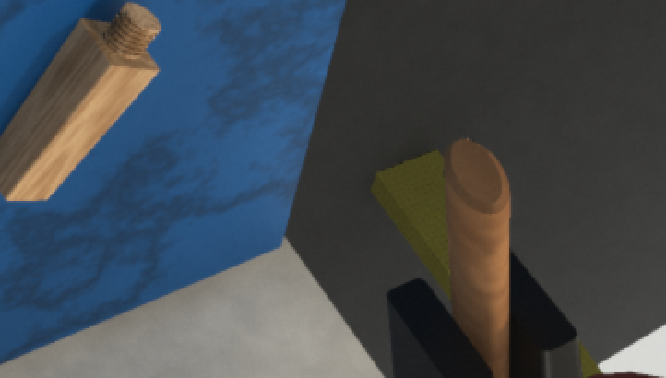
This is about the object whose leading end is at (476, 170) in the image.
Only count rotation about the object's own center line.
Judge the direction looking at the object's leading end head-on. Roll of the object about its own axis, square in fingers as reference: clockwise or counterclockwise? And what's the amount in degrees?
8° clockwise
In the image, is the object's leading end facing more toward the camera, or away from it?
Toward
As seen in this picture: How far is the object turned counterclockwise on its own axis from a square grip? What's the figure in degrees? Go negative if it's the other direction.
-8
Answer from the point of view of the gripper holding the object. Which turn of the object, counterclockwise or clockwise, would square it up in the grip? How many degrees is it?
8° clockwise
